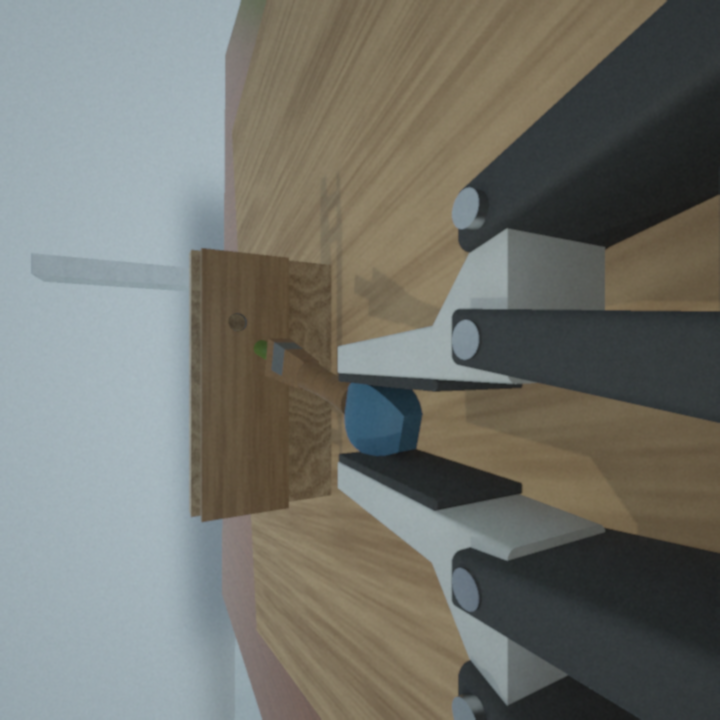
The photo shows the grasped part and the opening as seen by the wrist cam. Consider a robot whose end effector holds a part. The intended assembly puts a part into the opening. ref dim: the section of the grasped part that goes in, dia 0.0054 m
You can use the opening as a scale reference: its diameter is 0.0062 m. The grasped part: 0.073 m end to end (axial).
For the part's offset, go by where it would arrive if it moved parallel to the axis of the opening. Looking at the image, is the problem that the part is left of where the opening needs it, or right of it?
It's right of it.
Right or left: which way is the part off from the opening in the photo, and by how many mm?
Right, 5.2 mm
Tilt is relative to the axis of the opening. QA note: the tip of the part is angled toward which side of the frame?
Left
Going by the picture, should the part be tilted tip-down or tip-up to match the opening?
tip-down
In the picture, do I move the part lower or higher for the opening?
Move it higher in the picture.
